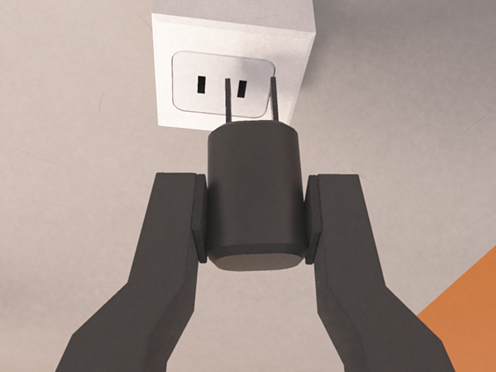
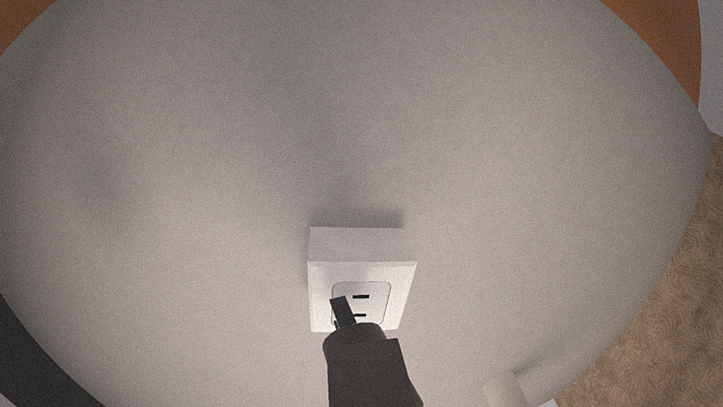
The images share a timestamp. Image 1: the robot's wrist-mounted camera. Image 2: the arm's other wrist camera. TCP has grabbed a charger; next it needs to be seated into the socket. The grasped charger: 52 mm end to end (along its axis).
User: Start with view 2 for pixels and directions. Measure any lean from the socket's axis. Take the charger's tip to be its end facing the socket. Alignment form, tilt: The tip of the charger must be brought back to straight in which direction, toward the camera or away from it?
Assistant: The tip must be brought back 2.9° toward the camera.
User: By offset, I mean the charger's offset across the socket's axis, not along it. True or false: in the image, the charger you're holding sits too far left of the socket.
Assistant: True
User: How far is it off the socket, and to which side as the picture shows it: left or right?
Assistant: 8.8 mm to the left
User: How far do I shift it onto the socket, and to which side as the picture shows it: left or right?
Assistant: 8.8 mm to the right
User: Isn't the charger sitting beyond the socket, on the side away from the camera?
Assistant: No
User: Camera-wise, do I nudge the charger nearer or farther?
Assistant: farther
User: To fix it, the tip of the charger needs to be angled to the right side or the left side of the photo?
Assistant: It needs to be angled to the right side.
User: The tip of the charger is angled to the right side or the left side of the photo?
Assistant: It is angled to the left side.
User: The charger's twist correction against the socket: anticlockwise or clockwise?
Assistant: The twist correction is clockwise.
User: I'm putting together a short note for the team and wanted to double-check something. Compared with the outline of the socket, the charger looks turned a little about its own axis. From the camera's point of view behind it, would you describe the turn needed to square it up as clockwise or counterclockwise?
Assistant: Clockwise
